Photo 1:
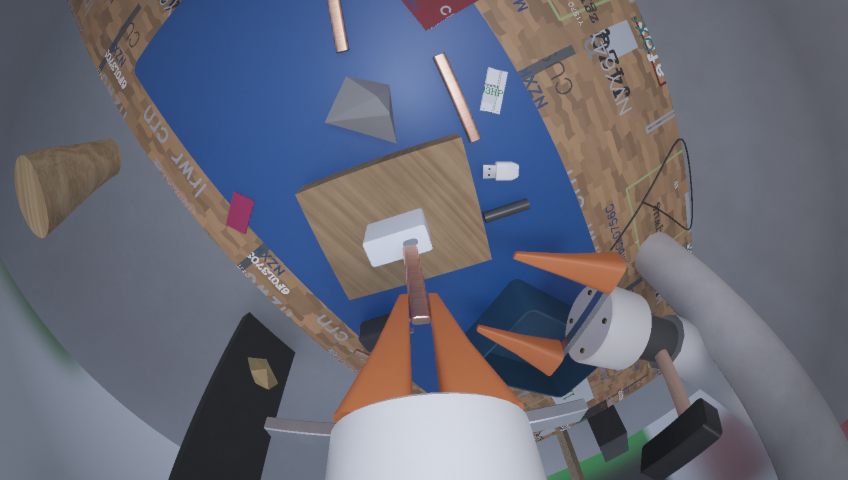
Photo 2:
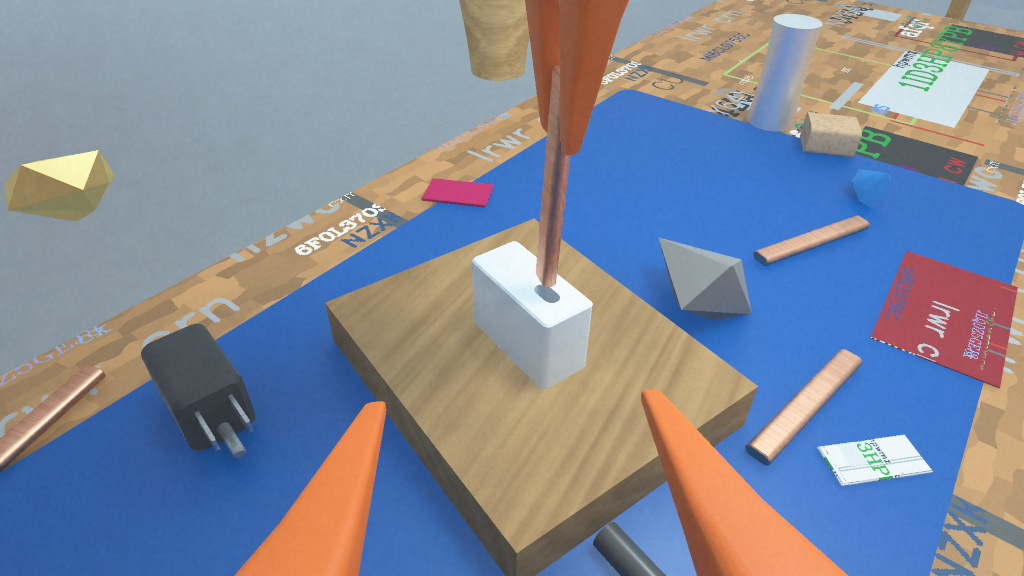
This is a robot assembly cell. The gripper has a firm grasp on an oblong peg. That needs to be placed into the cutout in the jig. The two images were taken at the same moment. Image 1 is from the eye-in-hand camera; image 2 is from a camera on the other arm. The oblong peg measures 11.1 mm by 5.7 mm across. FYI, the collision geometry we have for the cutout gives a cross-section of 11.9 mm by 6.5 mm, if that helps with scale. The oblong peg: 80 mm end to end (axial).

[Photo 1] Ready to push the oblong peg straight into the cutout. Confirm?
Not yet. Tilt the oblong peg's rear end 3° left, pivoting on its tip. Roll it 17° counterclockwise, as seen from its rear end. Move the oblong peg 0.5 mm right and 0.7 mm towards the camera. Then guide it straight in.
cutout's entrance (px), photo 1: (410, 243)
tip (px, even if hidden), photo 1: (410, 248)
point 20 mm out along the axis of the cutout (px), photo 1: (411, 256)
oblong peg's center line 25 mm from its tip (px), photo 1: (412, 266)
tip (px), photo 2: (545, 278)
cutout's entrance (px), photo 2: (547, 293)
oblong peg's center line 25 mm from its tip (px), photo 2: (551, 223)
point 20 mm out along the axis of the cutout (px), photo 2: (549, 250)
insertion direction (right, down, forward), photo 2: [-0.01, 0.78, 0.63]
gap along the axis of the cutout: 7.1 mm
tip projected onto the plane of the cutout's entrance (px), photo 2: (544, 293)
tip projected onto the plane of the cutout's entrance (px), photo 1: (409, 243)
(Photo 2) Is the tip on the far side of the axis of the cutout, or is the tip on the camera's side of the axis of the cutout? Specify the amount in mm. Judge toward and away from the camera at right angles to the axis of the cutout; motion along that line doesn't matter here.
0.2 mm to the far side
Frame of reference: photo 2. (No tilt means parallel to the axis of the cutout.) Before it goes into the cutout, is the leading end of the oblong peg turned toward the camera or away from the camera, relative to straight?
away
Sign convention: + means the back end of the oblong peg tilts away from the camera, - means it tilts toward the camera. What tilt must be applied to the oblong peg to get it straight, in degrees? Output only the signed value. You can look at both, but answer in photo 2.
+2
